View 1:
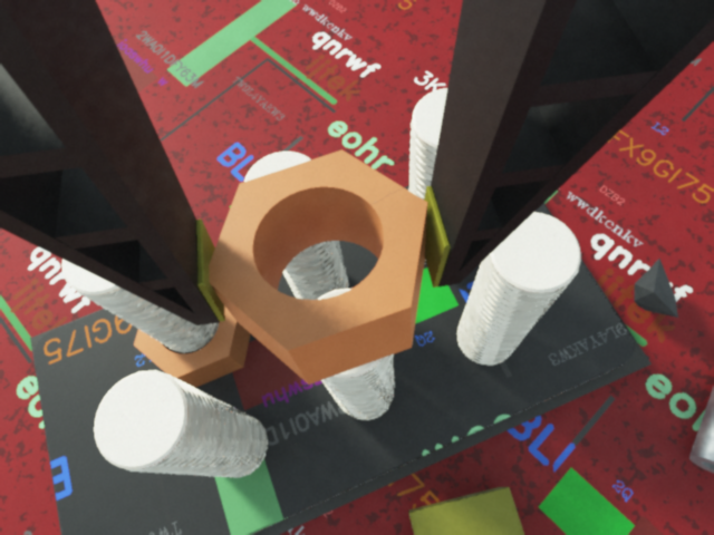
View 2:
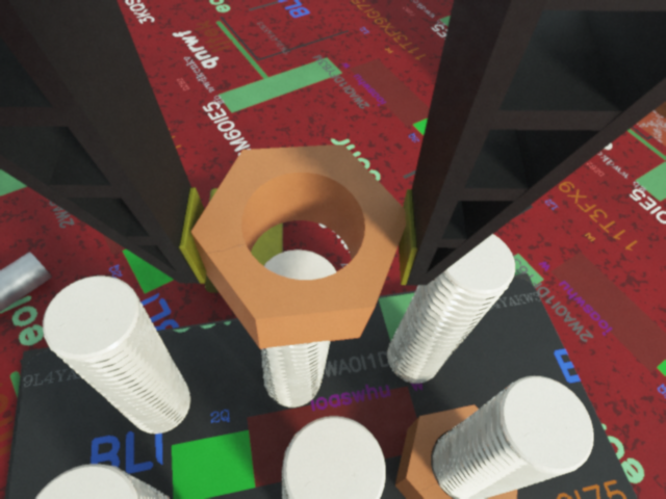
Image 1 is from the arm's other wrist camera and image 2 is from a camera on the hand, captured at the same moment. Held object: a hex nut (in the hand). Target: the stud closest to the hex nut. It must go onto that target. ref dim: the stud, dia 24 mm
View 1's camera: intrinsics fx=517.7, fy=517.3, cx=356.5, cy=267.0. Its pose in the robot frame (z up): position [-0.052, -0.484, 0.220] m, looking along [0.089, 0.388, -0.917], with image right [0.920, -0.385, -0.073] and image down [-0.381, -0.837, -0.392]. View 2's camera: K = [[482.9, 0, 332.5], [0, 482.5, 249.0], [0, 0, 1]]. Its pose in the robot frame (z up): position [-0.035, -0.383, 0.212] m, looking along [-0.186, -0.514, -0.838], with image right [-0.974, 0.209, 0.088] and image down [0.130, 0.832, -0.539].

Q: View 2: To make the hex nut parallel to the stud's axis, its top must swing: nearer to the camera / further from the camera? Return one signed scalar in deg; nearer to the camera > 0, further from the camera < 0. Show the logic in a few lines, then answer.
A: If it were straight, the hex nut would be seen about 31° from end-on
It's seen about 25° from end-on
Its top leans 31 - 25 = 6° nearer to the camera, so its bottom points further from the camera
Final answer: -6
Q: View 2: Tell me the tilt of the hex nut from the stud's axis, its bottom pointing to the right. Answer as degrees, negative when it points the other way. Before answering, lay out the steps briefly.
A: Bottom at (300, 265)
20 mm back along its center line: (304, 223)
If it were straight, that would be at (303, 215)
The difference has a component of 0.7 px to the right
At about 4.92 px/mm, that's 0.7 / 4.92 = 0.1 mm
Its top leans asin(0.1 / 20) = 0° that way
Final answer: 0
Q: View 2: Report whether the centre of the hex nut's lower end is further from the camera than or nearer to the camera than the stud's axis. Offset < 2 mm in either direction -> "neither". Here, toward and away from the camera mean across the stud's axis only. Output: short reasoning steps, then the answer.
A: View 2: bottom at (300, 265), stud at (298, 283)
View 1: bottom at (332, 288), stud at (344, 331)
Let g be the gap along the axis, d the offset away from view 2's camera, and s the offset to the right in view 2
s ≈ 0.3 mm
In view 2 it looks 4.5 mm out along the axis: 0.48 g + 0.88 d = 4.5
In view 1 it looks 9.9 mm out along the axis: 0.29 g - 0.94 d + 0.15 s = 9.9
Solving: g = 18.3 mm, d = -4.8 mm
Final answer: nearer
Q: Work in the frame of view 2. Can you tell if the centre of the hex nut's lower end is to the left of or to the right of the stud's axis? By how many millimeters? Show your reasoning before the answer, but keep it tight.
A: Bottom at (300, 265), stud at (298, 283)
Gap along the axis ≈ 18.1 mm
Pushed straight on, it lands at (298, 299)
Its miss has a component of 0.9 px to the right
Scale that way ≈ 3.66 px/mm
Offset = 0.9 / 3.66 = 0.2 mm
Final answer: right, 0.2 mm
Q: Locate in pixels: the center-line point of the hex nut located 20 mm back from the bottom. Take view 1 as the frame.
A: (318, 240)
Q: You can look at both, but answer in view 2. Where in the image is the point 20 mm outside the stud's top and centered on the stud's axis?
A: (300, 244)
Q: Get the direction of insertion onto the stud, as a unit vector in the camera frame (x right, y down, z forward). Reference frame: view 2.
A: [-0.09, 0.54, 0.84]
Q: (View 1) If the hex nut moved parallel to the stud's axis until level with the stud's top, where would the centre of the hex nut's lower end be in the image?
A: (341, 313)
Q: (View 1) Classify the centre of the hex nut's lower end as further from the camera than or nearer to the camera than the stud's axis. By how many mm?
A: further, 4.8 mm
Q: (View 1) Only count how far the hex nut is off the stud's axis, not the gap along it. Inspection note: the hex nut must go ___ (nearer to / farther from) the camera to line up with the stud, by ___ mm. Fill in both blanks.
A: Nearer to, 4.8 mm
